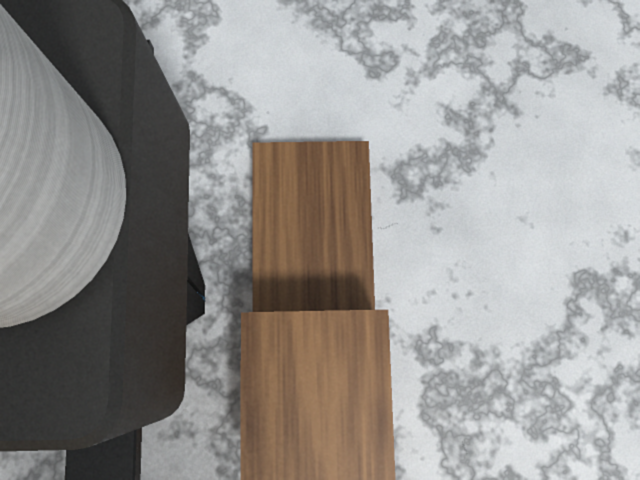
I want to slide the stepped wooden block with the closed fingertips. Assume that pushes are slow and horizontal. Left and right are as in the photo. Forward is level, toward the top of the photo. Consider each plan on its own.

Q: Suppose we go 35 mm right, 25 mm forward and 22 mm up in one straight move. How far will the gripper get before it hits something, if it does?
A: All the way

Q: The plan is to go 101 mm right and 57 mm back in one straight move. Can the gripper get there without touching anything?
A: No.

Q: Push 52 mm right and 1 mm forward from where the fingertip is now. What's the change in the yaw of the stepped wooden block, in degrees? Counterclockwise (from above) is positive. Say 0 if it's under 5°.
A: -26

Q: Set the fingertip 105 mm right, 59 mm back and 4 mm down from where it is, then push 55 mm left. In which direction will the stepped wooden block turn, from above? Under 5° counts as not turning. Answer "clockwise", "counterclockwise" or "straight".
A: clockwise

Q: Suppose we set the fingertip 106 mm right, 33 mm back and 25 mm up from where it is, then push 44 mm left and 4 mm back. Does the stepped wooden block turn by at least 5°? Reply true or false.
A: true

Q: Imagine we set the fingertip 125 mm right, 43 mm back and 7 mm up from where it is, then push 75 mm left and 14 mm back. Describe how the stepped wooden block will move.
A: It slides, and turns clockwise by about 25° (seen from above).

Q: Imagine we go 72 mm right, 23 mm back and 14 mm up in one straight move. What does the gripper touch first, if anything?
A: The stepped wooden block

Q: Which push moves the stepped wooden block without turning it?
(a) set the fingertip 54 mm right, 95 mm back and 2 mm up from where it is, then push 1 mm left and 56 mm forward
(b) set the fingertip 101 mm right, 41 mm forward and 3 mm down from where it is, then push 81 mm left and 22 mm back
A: (a)
